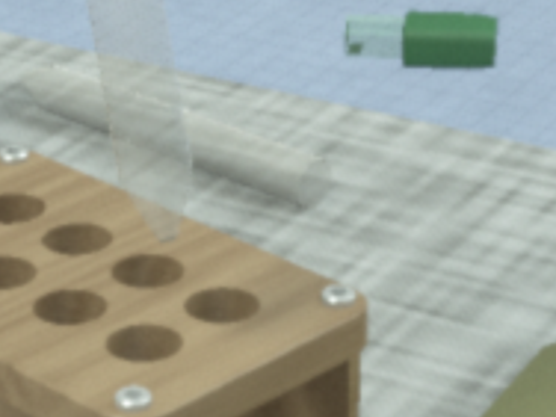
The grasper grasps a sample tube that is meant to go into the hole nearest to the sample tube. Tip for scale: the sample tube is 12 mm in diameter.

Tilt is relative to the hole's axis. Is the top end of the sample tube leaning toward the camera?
No

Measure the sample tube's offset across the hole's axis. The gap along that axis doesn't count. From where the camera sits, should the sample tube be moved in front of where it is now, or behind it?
behind

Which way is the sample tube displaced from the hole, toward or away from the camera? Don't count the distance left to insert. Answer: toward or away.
toward

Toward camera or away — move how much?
2.5 mm away from the camera.

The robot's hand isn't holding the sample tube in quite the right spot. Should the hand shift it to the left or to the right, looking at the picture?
It should shift it to the left.

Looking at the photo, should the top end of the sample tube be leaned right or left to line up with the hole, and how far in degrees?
Right, 8°

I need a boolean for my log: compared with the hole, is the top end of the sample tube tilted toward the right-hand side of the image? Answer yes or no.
no
